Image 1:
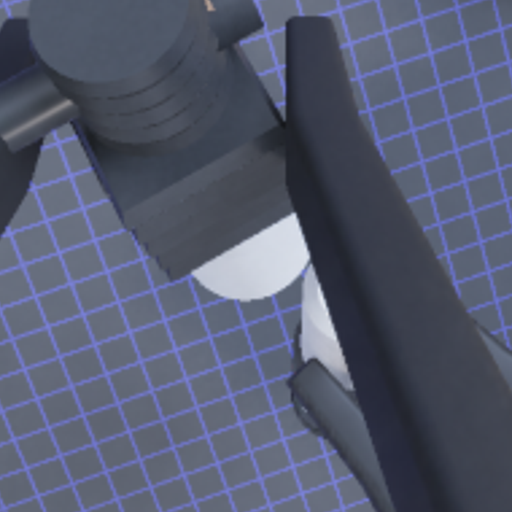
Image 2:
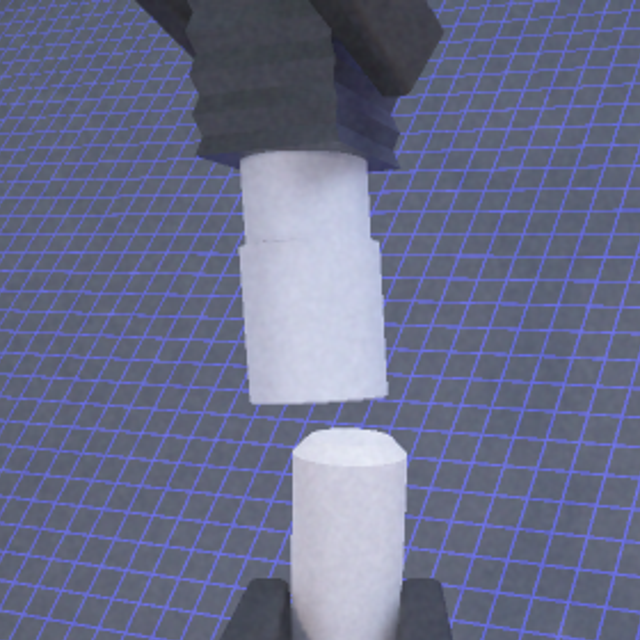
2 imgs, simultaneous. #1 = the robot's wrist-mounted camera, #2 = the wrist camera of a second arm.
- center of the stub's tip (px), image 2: (350,437)
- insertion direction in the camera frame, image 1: [0.02, 0.45, 0.89]
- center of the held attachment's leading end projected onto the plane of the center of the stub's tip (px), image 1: (248,235)
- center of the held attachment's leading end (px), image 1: (248,232)
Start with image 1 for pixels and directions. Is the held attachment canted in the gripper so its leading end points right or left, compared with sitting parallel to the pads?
right
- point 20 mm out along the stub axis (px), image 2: (354,273)
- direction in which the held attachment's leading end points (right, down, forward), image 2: [0.04, 0.98, 0.17]
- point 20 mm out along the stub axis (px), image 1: (362,250)
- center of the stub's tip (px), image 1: (355,288)
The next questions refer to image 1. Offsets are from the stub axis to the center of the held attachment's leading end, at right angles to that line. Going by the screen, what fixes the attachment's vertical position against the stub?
Bring it lower
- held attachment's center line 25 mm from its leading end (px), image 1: (210,172)
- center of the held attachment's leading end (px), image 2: (319,400)
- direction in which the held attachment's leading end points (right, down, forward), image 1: [0.18, 0.47, 0.87]
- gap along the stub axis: 1.6 mm
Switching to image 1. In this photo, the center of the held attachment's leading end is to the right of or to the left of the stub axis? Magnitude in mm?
left, 14.6 mm
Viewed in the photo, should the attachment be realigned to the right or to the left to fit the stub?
Right
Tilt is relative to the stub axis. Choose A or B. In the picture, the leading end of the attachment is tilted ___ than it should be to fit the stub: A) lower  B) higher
A
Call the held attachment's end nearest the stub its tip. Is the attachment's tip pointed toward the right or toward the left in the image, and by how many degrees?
Toward the right, 9°
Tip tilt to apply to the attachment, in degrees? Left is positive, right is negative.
+9°
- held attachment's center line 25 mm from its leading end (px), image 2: (307,212)
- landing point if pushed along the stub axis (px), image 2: (319,412)
